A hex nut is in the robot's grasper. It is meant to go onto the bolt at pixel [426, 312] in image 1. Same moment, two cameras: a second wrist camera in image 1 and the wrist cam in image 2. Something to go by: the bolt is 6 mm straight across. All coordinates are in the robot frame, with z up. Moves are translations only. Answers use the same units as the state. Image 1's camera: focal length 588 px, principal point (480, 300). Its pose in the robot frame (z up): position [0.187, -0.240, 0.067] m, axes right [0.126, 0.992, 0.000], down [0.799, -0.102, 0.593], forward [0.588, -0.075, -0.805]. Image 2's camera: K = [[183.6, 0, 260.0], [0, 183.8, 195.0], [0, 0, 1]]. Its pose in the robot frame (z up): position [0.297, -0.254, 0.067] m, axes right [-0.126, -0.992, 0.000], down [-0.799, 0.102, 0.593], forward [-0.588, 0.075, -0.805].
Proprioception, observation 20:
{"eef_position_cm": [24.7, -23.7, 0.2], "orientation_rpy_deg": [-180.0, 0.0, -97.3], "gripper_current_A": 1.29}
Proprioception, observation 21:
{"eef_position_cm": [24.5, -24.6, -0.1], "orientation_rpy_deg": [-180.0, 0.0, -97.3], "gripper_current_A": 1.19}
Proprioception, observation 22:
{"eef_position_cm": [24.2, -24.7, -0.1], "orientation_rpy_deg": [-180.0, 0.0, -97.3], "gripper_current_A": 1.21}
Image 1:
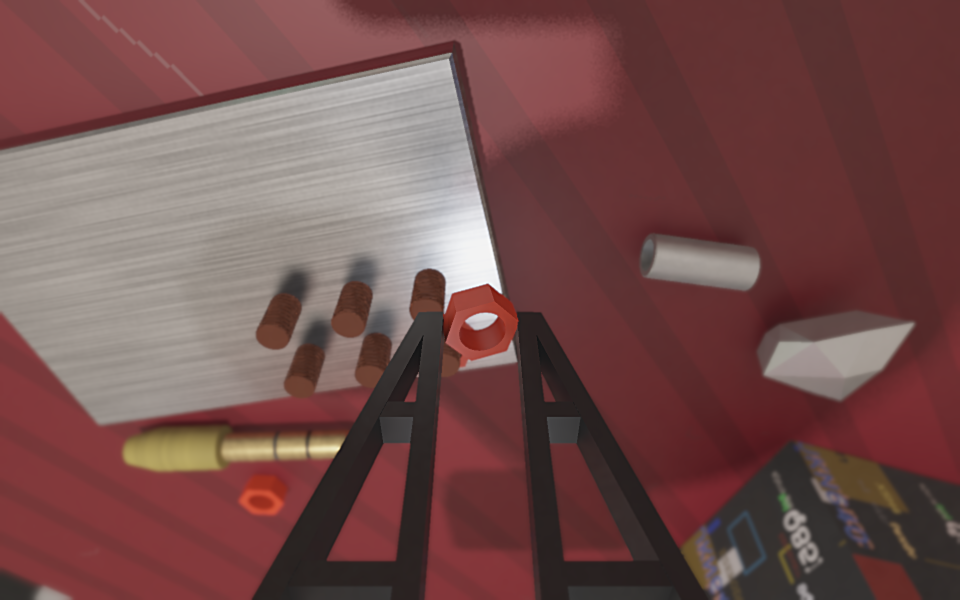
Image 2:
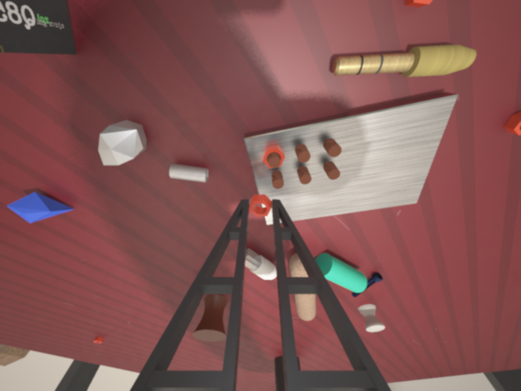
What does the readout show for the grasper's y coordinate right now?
-24.7

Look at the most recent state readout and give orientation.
[-180.0, 0.0, -97.3]

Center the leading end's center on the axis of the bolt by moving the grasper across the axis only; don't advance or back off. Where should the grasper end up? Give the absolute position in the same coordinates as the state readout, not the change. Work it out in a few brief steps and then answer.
Now at [24.2, -24.7, -0.1]
Move by [0.5, -0.9, 0.0]
x: 24.2 + 0.5 = 24.7
y: -24.7 - 0.9 = -25.6
z: -0.1 + 0.0 = -0.1
Answer: [24.7, -25.6, -0.1]

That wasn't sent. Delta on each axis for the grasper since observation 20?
[-0.5, -1.0, -0.3]
